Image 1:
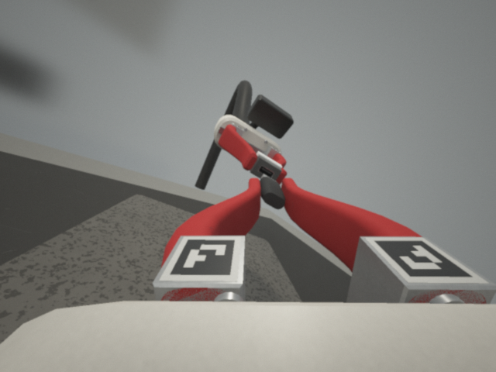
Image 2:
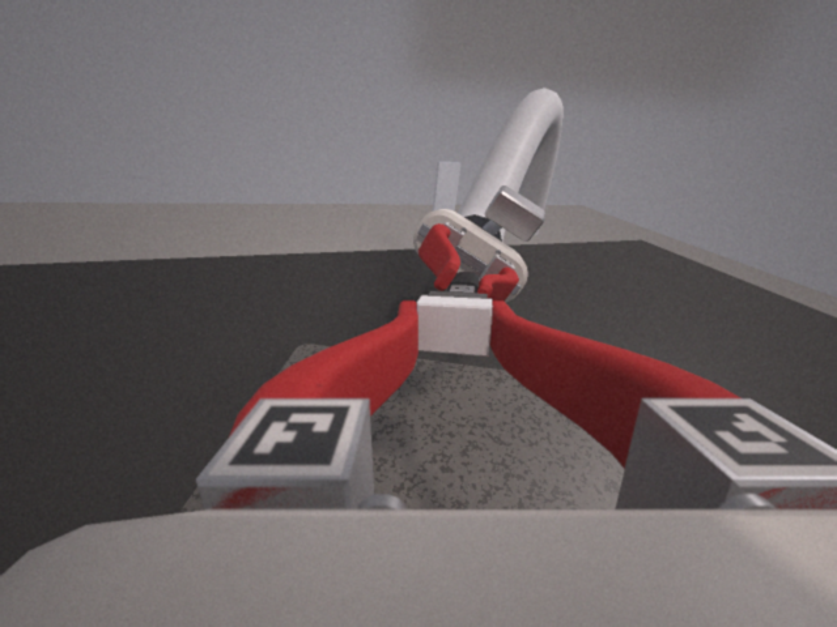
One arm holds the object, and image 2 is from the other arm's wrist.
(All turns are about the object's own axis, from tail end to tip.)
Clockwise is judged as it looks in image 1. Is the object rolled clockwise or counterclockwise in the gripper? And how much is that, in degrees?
clockwise, 31°
